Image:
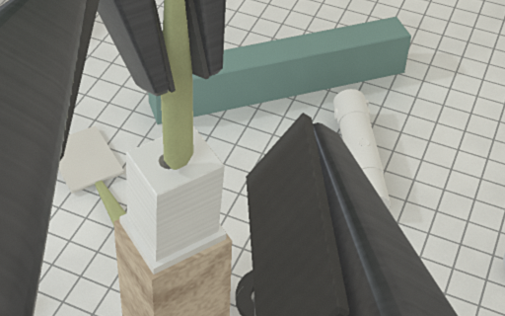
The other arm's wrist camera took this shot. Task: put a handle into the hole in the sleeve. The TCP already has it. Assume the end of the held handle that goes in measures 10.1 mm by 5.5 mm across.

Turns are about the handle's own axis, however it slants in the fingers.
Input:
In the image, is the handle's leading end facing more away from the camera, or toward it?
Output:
Away
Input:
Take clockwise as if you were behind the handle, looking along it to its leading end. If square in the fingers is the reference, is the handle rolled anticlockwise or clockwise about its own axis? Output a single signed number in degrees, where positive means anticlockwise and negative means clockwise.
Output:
2
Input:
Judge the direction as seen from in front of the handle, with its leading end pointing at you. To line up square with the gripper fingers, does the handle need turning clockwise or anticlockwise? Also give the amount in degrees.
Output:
2° anticlockwise
